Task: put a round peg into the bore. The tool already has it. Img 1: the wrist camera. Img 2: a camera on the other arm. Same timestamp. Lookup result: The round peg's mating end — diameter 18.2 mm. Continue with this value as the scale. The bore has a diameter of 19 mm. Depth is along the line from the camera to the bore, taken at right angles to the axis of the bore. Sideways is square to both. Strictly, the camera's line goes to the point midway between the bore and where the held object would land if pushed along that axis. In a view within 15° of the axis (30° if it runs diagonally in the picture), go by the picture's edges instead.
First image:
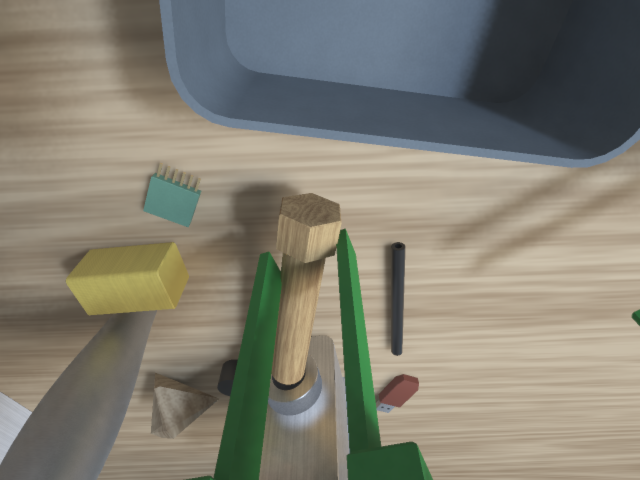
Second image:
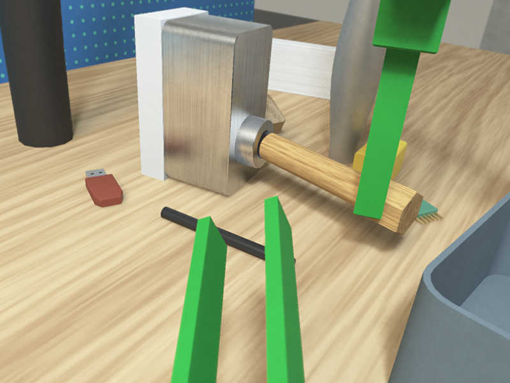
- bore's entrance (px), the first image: (288, 374)
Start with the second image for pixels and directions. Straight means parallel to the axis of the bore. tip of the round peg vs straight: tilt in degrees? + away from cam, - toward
+17°
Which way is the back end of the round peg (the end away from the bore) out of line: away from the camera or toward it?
Toward it
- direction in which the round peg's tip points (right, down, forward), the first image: [-0.14, 0.82, 0.56]
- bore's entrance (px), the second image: (263, 144)
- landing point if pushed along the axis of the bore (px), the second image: (263, 144)
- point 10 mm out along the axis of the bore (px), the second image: (277, 148)
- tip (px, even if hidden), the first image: (287, 371)
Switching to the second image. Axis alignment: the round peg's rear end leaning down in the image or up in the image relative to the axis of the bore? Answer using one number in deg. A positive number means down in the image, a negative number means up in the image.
8
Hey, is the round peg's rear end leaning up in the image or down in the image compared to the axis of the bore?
down
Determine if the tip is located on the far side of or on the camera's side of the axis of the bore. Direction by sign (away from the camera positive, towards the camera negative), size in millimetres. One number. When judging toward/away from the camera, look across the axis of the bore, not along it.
0
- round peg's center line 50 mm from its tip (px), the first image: (296, 306)
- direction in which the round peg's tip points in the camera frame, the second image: [-0.71, -0.41, 0.57]
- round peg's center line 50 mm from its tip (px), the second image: (328, 174)
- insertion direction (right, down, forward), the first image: [0.19, 0.80, 0.57]
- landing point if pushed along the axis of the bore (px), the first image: (288, 373)
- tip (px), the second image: (267, 145)
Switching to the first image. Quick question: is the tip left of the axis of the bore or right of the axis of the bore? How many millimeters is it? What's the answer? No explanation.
0 mm
